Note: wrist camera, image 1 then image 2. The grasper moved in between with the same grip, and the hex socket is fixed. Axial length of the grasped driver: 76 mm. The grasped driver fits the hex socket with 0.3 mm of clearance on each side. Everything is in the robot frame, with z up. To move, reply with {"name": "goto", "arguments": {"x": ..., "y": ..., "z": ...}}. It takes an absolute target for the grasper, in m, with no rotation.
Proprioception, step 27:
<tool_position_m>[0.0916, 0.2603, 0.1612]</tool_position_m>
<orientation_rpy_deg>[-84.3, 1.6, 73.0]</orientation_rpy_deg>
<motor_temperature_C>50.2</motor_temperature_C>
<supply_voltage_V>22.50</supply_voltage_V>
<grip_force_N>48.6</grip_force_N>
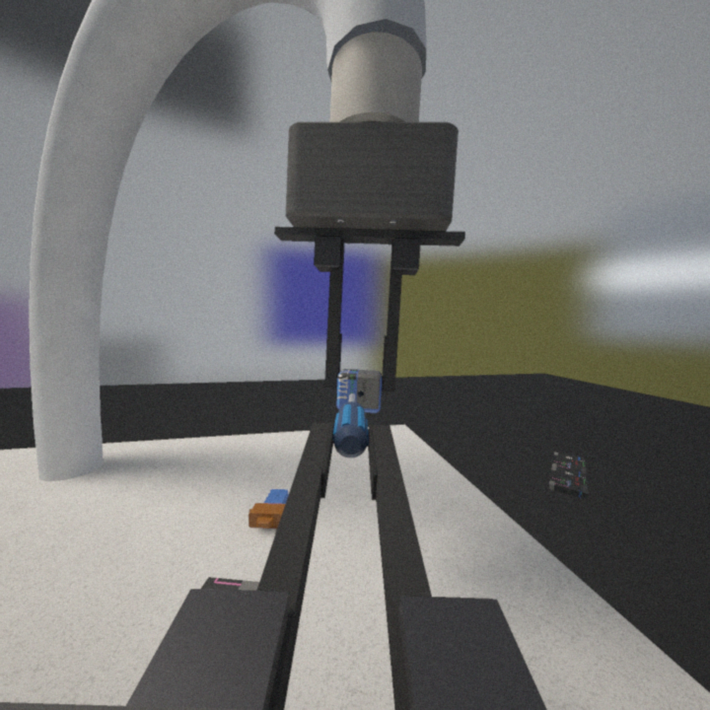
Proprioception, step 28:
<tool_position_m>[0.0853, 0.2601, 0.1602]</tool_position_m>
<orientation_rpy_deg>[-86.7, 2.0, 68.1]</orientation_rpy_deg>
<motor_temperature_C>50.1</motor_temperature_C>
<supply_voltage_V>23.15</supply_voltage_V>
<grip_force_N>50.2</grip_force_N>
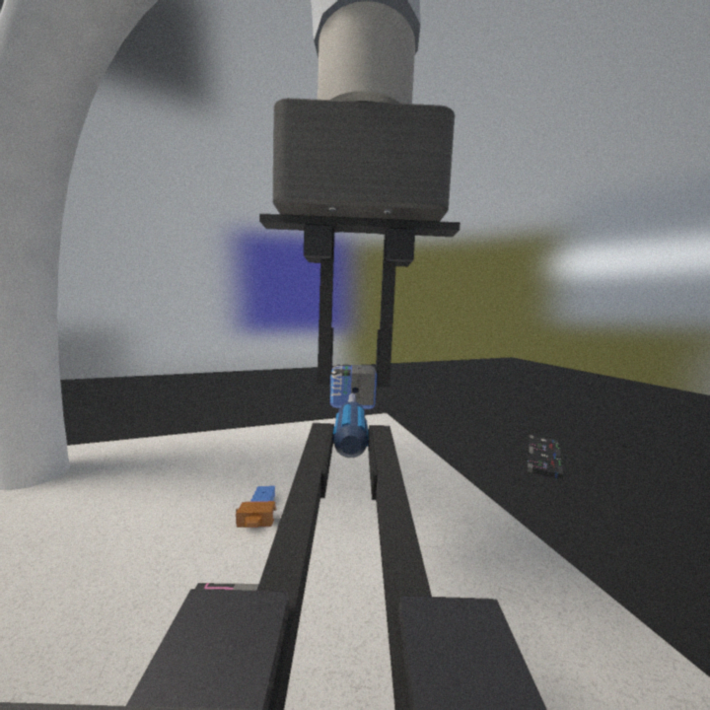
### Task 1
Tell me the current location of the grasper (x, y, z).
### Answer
[0.0853, 0.2601, 0.1602]

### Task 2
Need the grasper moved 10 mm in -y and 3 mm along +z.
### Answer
{"name": "goto", "arguments": {"x": 0.0853, "y": 0.2501, "z": 0.1632}}

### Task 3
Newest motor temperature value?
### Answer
50.1 C
